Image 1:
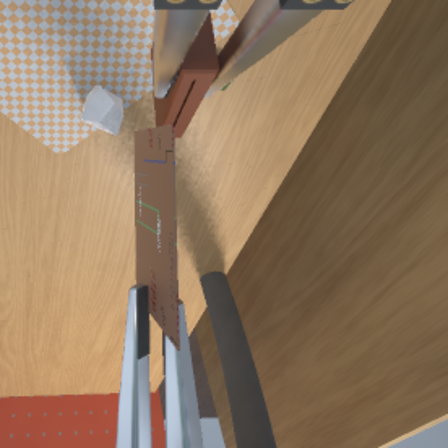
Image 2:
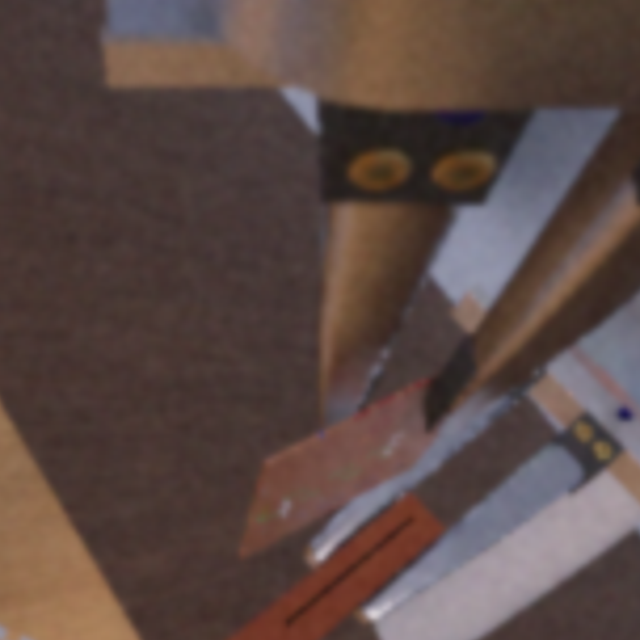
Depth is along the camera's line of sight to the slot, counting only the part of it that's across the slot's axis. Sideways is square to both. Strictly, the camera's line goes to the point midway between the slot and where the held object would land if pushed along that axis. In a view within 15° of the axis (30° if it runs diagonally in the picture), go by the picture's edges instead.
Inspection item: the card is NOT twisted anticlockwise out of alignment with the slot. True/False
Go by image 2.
True

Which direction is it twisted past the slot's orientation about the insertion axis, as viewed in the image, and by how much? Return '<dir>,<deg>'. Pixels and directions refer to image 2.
clockwise,12

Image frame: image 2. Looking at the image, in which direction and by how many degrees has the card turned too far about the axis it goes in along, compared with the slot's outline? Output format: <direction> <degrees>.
clockwise 12

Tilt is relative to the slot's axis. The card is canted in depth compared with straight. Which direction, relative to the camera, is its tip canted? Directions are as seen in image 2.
Away from the camera

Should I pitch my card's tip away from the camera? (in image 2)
No.

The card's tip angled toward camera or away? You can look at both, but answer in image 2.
away

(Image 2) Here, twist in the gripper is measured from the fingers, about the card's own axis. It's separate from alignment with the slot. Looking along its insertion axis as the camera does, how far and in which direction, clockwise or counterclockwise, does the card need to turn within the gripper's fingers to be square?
It needs to turn 28° clockwise in the fingers.

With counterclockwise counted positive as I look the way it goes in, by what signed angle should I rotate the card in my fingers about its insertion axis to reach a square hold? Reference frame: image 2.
-28°

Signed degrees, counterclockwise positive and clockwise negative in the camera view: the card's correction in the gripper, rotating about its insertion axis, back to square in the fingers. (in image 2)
-28°

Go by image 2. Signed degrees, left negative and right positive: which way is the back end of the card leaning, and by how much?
-2°

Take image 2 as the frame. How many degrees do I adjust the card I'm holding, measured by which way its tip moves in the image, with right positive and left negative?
-2°

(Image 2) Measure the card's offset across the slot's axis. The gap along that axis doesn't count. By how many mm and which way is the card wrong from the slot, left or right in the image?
15.4 mm left

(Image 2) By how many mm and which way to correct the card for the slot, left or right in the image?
15.4 mm right

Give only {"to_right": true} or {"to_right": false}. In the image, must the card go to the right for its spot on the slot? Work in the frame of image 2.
{"to_right": true}
